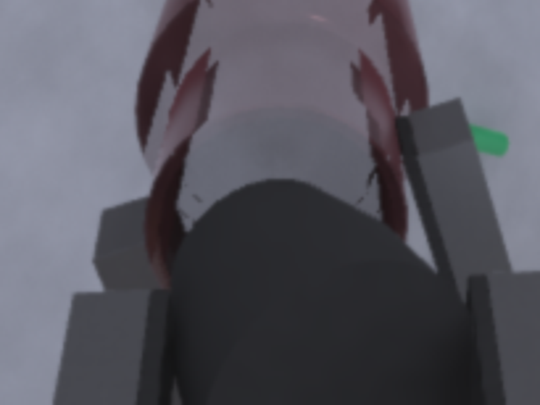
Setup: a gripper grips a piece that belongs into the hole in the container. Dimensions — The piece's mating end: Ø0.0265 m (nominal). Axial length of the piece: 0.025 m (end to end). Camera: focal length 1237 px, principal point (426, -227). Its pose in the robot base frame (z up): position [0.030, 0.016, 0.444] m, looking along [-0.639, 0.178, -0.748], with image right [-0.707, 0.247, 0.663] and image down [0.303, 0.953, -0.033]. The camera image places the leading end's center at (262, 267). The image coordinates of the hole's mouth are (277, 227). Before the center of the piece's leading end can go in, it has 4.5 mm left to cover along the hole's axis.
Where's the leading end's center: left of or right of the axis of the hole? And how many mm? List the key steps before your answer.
Leading end at (262, 267), hole at (277, 227)
Gap along the axis ≈ 4.5 mm
Pushed straight in, it lands at (264, 245)
Its miss has a component of 12.2 px left
Scale that way ≈ 8.78 px/mm
Offset = 12.2 / 8.78 = 1.4 mm
So: Left, 1.4 mm
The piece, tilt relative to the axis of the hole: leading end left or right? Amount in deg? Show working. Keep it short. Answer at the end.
Leading end at (262, 267)
20 mm back along its center line: (328, 372)
If it were straight, that would be at (254, 383)
The difference has a component of 74.4 px right
At about 10.46 px/mm, that's 74.4 / 10.46 = 7.1 mm
Its tail end leans asin(7.1 / 20) = 21° that way, so its leading end points left
So: Left, 21°
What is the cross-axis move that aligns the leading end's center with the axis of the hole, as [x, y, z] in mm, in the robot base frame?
[-1.6, -1.6, 1.2]
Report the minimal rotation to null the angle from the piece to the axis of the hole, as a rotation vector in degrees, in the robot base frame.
[5, 20, -4]
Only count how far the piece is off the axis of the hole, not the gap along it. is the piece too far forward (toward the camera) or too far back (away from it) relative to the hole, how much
too far back, 2.2 mm
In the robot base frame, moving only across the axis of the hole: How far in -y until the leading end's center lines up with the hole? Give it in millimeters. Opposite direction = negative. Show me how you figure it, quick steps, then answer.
Move right ≈ 1.4 mm, along [-0.75, 0.32, 0.58]
Move away from the camera ≈ -2.2 mm, along [0.26, 0.95, -0.20]
y: 1.4 × 0.32 + -2.2 × 0.95 = -1.6 mm
So: 1.6
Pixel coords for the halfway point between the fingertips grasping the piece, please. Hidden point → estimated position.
(321, 312)
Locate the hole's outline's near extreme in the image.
(284, 117)
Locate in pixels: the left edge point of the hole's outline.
(158, 224)
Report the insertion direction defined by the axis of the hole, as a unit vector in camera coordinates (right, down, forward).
[-0.09, -0.16, 0.98]
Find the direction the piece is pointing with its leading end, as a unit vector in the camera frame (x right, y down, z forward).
[-0.44, -0.16, 0.88]
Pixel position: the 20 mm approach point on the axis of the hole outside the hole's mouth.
(271, 333)
